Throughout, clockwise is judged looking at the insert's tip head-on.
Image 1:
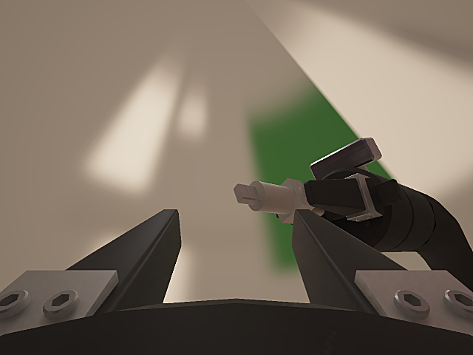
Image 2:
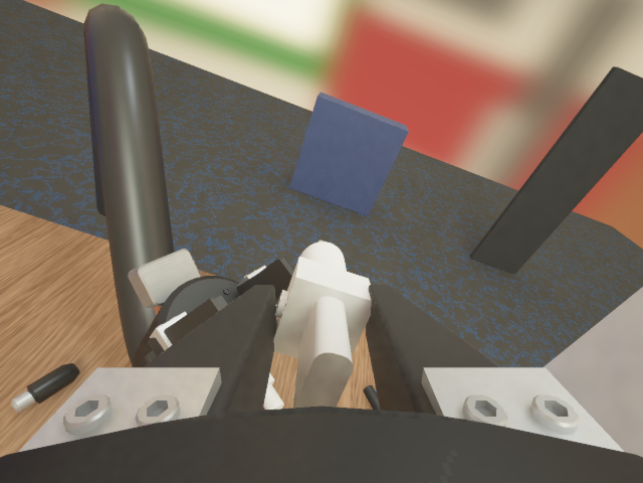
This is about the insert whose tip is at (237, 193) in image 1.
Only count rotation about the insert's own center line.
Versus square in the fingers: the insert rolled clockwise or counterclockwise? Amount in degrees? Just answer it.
counterclockwise, 19°
